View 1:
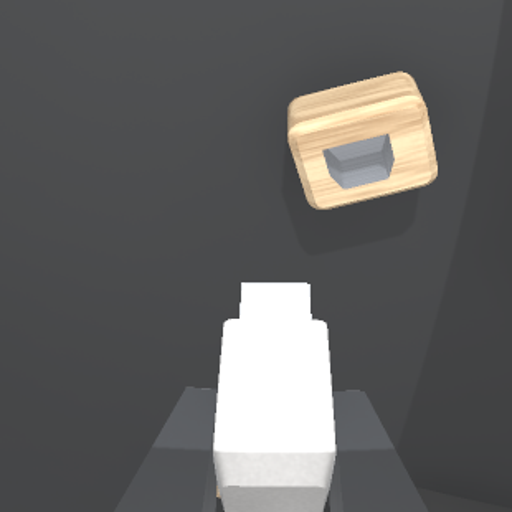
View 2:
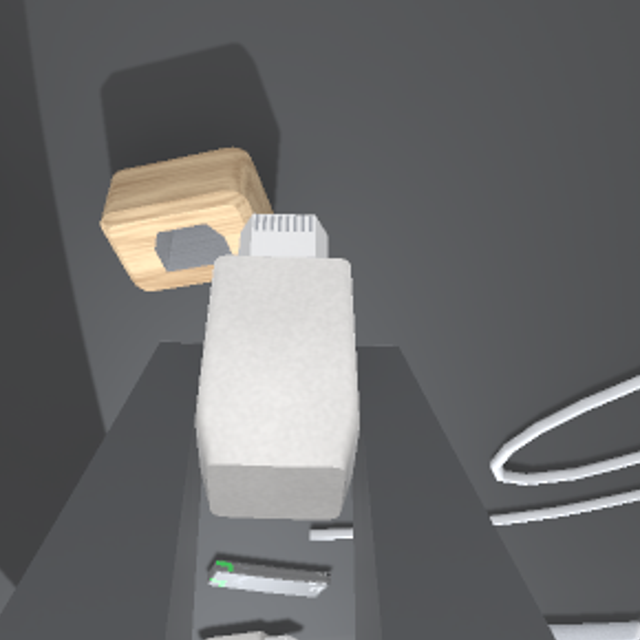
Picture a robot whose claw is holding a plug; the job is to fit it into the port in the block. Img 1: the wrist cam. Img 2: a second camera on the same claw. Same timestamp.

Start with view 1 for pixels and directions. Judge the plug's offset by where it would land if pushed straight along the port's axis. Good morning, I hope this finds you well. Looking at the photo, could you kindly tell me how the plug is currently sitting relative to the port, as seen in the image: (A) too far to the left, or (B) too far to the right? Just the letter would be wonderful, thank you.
A

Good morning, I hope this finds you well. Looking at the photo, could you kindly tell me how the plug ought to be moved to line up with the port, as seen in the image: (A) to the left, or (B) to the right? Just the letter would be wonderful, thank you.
B

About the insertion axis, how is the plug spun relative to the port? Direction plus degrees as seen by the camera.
CW 17°

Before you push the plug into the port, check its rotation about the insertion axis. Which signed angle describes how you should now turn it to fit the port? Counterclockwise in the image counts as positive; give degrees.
+17°

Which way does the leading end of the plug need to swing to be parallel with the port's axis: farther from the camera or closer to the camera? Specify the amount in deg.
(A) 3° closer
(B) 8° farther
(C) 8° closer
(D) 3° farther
D

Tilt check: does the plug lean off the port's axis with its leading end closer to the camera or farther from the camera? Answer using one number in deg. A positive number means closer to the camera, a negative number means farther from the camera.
3

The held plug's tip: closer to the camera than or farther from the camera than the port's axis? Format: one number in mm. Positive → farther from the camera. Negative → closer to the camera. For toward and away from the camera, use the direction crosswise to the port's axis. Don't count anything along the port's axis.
19.1

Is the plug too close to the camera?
No.

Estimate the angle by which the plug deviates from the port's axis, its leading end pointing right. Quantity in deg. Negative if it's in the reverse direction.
0
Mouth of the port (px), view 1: [361, 163]
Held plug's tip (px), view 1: [275, 299]
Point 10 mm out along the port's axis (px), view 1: [366, 190]
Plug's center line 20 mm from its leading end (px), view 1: [274, 380]
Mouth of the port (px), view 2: [191, 247]
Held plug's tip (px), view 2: [283, 237]
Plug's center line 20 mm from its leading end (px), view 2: [280, 337]
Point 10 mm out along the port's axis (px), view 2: [185, 287]
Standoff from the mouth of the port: 17.9 mm
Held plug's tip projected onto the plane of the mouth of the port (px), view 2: [284, 162]
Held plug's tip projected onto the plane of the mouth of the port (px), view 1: [276, 244]

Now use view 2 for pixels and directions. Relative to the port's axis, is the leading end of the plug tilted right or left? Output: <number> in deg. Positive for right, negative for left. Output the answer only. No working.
1

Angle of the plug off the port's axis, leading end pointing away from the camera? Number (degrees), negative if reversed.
2

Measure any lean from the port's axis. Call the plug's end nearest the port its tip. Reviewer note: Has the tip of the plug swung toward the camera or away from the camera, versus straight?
The tip has swung 2° away from the camera.
